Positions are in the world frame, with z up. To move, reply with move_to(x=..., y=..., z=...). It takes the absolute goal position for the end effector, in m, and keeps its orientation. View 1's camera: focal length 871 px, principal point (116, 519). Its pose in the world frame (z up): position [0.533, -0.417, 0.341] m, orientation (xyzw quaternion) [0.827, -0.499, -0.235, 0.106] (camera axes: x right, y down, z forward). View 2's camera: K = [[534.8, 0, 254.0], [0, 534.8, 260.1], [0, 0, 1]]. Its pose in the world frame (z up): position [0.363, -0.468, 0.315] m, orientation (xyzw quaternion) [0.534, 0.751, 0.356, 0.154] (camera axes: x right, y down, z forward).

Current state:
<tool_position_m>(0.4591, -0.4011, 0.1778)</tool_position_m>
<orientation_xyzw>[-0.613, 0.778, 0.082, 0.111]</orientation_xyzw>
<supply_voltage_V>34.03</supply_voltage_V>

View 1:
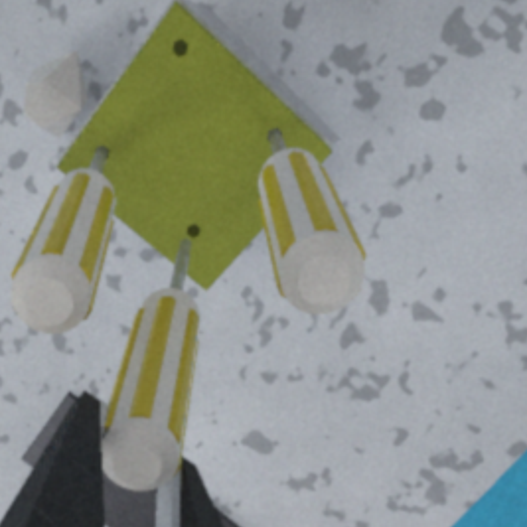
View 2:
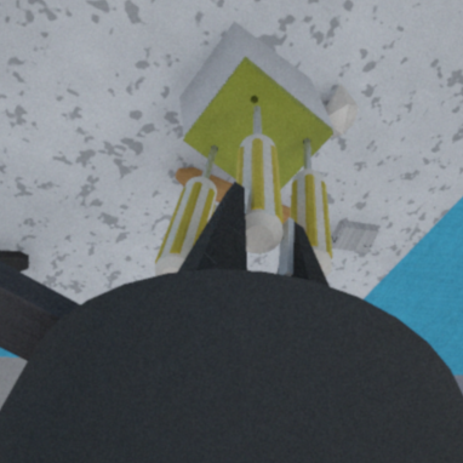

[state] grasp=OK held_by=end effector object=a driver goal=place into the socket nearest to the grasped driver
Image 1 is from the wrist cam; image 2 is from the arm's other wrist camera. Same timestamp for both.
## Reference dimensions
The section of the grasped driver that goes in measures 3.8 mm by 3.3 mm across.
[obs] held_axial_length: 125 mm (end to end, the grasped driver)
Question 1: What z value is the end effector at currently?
0.1778 m
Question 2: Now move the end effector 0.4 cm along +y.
move_to(x=0.4591, y=-0.3971, z=0.1778)
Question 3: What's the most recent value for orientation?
[-0.613, 0.778, 0.082, 0.111]
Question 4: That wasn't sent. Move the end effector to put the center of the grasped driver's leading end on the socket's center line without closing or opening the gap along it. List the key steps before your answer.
Now at (0.4591, -0.4011, 0.1778)
Move by (0.0007, -0.0022, -0.0005)
x: 0.4591 + 0.0007 = 0.4598
y: -0.4011 - 0.0022 = -0.4033
z: 0.1778 - 0.0005 = 0.1773
Answer: move_to(x=0.4598, y=-0.4033, z=0.1773)
